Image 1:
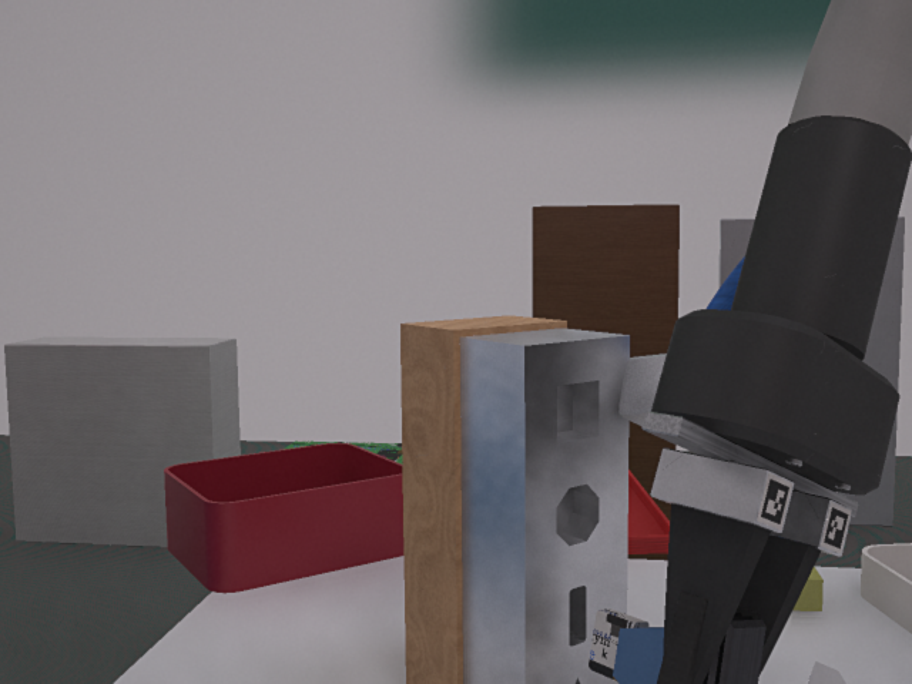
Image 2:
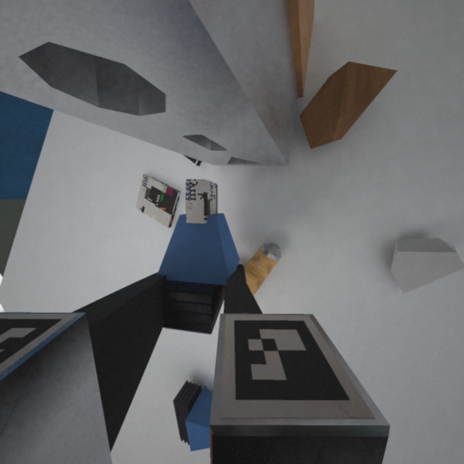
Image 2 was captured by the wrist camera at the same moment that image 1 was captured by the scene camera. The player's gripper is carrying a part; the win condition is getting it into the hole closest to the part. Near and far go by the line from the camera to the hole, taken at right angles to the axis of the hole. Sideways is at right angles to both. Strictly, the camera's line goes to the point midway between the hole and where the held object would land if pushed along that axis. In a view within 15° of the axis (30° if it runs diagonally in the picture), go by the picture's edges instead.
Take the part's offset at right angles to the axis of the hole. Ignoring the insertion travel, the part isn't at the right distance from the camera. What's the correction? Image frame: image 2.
Bring it closer to the camera.
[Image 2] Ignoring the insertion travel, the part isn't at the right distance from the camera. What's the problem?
It's too far from the camera.
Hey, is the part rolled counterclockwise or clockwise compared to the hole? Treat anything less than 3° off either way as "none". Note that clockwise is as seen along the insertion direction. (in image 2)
Clockwise
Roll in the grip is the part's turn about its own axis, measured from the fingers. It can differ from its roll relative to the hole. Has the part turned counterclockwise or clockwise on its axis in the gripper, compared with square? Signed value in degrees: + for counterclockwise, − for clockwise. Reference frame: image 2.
9
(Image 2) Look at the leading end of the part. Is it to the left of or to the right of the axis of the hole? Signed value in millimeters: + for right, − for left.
-1.3
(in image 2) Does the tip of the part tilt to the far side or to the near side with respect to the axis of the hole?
Far side
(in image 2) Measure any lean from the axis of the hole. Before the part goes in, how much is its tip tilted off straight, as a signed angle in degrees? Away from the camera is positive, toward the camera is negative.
+3°
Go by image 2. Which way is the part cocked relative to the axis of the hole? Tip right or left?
Left
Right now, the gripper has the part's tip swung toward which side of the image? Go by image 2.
Left
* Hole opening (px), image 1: (577, 615)
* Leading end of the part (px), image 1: (599, 638)
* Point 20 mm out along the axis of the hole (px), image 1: (616, 633)
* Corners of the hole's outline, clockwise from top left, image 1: (569, 590), (586, 584), (586, 641), (569, 647)
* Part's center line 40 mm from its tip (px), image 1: (690, 674)
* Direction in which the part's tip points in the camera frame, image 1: [-0.64, -0.05, 0.77]
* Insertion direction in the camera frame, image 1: [-0.59, -0.08, 0.80]
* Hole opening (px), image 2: (207, 144)
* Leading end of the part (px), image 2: (203, 182)
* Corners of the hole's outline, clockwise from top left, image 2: (180, 135), (201, 134), (228, 150), (211, 151)
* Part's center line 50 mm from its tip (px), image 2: (204, 284)
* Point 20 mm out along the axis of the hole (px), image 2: (205, 193)
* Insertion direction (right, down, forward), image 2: [0.07, -0.97, -0.22]
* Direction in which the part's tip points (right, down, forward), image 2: [0.02, -0.98, -0.17]
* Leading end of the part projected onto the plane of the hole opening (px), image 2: (204, 146)
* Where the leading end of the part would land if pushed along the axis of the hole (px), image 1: (571, 625)
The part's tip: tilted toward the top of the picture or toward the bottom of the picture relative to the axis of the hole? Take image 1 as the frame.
Down
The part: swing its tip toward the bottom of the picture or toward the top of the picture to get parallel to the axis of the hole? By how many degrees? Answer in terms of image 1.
Up, 3°
